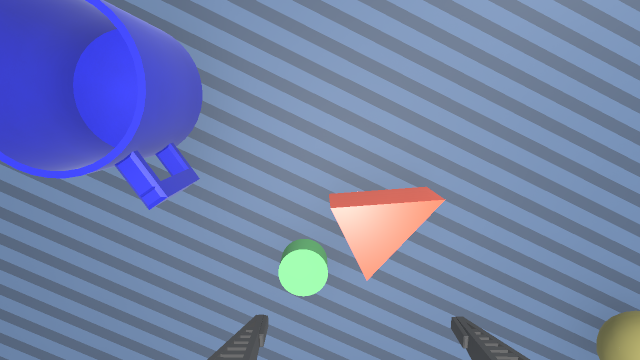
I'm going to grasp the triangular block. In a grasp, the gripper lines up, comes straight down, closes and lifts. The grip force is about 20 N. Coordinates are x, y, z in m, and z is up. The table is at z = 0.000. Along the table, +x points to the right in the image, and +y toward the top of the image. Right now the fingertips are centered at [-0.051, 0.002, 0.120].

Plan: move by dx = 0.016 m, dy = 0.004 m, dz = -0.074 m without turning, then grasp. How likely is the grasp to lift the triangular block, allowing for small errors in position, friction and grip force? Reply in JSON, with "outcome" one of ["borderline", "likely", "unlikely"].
{"outcome": "unlikely"}
